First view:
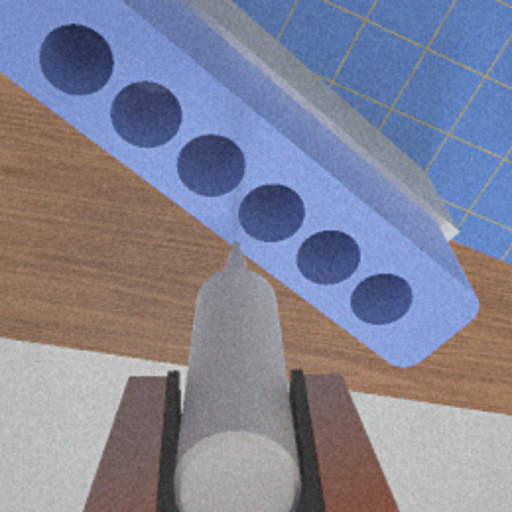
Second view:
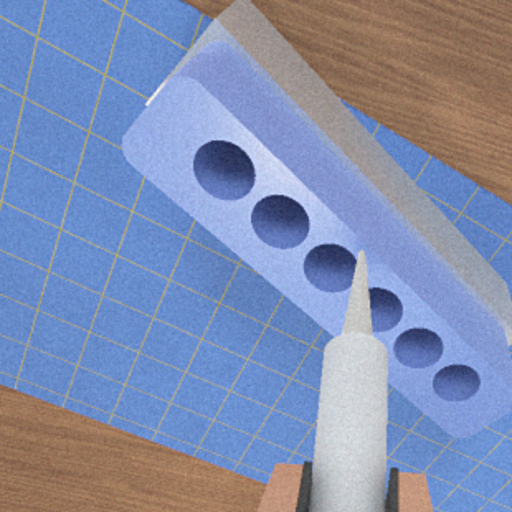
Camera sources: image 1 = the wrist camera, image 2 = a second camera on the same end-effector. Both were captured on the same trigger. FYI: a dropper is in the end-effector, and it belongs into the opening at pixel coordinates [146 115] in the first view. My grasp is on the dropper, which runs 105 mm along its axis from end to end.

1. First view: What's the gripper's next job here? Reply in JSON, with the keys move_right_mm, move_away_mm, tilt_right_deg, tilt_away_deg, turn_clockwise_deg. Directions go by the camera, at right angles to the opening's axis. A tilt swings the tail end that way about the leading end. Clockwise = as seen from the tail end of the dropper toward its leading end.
{"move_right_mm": -24.5, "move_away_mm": -33.9, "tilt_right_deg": 2, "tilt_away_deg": 13, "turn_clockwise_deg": 0}
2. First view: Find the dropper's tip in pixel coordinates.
(236, 244)
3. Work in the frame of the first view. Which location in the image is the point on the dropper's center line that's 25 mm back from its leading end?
(236, 278)
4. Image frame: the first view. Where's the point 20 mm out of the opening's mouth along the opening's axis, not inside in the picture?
(139, 148)
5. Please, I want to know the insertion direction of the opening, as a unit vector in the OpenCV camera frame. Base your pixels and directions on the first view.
[-0.02, -0.47, 0.89]
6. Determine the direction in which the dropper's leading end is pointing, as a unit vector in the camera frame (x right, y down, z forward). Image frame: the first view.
[0.01, -0.26, 0.97]
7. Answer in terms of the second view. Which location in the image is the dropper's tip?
(361, 252)
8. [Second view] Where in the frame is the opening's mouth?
(418, 348)
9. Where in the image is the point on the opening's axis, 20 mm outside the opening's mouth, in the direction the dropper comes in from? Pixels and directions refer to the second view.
(419, 384)
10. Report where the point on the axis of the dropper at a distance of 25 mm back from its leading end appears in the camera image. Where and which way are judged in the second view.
(358, 310)
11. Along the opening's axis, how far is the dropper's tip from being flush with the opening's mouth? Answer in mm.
2.3 mm
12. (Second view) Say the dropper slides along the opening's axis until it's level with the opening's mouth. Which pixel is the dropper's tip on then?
(362, 249)
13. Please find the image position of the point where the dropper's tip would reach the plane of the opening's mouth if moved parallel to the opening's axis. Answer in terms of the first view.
(236, 239)
